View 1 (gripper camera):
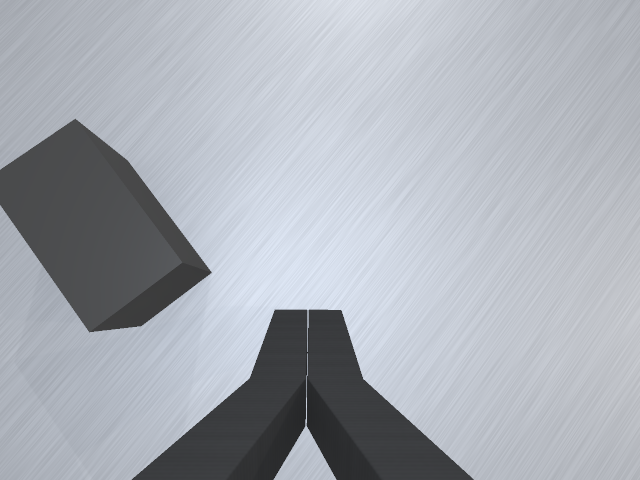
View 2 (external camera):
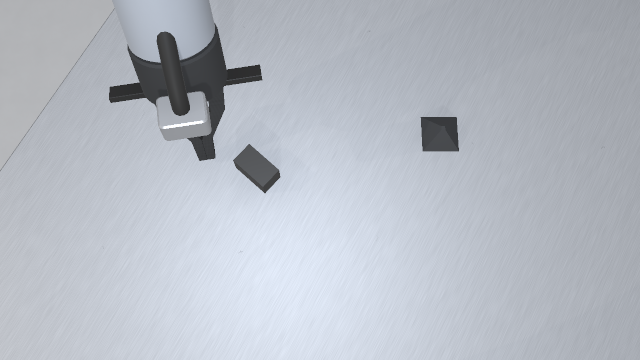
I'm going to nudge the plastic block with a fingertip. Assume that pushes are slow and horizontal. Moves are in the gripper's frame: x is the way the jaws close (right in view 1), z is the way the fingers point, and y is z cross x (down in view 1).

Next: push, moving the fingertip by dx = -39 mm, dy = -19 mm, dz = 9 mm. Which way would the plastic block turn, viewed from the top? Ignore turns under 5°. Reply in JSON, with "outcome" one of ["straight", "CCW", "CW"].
{"outcome": "CCW"}

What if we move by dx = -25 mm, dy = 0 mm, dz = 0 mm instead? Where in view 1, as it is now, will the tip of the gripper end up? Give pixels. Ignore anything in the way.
(199, 328)

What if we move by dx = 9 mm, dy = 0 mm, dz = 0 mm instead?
(346, 329)

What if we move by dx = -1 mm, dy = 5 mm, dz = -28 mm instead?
(303, 429)
